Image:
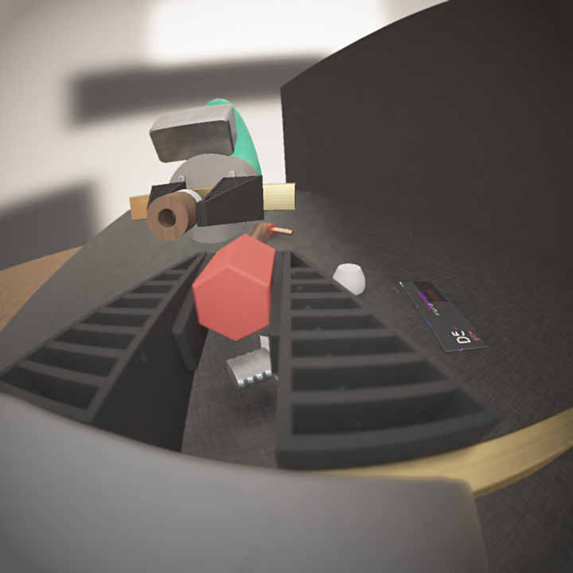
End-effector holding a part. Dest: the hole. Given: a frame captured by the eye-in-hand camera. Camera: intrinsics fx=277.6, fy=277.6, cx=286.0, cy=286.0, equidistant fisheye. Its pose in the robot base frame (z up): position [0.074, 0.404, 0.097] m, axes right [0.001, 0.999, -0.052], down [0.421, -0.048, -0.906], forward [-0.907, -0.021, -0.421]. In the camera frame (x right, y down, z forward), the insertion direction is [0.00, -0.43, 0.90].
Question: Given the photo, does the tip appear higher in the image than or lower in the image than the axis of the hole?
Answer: Lower

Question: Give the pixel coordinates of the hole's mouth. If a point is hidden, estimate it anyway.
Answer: (166, 218)

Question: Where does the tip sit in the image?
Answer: (261, 230)

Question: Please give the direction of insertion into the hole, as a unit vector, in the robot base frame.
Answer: [-1.00, 0.00, 0.01]

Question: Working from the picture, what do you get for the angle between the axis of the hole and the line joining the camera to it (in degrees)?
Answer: 26°

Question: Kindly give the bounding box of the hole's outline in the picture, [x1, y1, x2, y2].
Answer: [157, 209, 175, 228]

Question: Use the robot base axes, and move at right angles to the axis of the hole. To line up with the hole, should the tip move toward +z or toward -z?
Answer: +z

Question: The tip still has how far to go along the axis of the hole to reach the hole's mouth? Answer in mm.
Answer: 2.7 mm

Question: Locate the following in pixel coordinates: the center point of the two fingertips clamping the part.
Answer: (246, 270)

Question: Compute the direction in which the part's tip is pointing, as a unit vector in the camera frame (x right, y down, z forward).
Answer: [0.00, -0.41, 0.91]

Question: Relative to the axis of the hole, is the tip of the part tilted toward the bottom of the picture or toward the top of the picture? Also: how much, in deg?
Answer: Down, 1°

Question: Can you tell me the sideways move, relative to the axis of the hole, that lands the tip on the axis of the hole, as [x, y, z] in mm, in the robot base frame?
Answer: [0.1, -40.6, 8.3]

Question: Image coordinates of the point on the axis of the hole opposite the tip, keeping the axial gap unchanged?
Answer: (164, 220)

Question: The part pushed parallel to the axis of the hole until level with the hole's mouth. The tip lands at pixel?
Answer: (261, 229)
